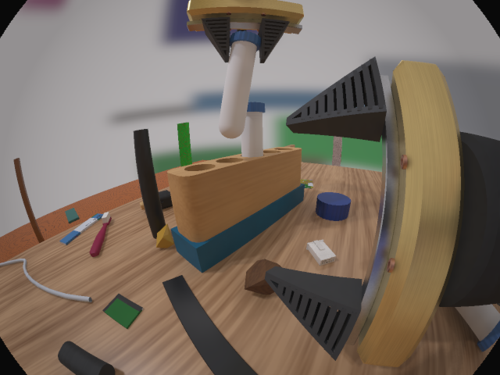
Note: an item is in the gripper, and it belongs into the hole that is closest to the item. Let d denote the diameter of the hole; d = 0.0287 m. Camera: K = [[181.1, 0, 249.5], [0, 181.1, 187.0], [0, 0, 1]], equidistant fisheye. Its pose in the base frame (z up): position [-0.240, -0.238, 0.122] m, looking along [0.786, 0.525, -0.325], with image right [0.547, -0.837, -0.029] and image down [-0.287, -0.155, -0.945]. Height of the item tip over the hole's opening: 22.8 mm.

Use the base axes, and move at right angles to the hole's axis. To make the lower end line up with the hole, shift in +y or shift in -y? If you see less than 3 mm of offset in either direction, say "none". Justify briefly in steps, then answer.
Move right ≈ -1.4 mm, along [0.64, -0.77, 0.00]
Move away from the camera ≈ 5.0 mm, along [0.77, 0.64, 0.00]
y: -1.4 × -0.77 + 5.0 × 0.64 = 4.3 mm
Answer: +y

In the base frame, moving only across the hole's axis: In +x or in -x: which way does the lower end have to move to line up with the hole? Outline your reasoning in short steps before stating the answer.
Move right ≈ -1.4 mm, along [0.64, -0.77, 0.00]
Move away from the camera ≈ 5.0 mm, along [0.77, 0.64, 0.00]
x: -1.4 × 0.64 + 5.0 × 0.77 = 3.0 mm
Answer: +x

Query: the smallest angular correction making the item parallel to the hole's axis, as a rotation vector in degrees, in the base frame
[-7, -7, 0]

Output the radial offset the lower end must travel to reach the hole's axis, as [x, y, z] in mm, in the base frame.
[3.0, 4.3, 0.0]

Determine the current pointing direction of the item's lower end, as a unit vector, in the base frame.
[-0.12, 0.13, -0.98]

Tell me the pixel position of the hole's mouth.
[229, 160]

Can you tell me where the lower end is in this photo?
[229, 138]

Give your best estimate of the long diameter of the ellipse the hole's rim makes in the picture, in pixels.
28 px

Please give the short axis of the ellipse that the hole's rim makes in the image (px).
5 px

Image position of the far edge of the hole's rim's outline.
[229, 158]

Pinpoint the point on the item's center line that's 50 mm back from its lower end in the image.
[237, 89]

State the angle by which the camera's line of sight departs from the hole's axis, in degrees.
80 degrees

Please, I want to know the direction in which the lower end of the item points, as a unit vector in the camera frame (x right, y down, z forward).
[-0.14, 0.94, 0.30]
